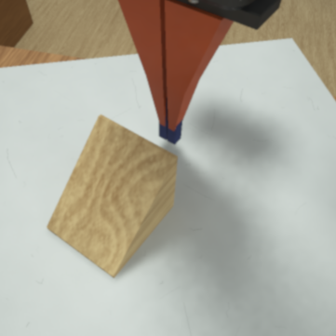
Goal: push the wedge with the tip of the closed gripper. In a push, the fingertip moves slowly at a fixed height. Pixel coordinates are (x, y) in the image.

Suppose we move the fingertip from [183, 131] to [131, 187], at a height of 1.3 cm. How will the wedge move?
It slides along with almost no turn.
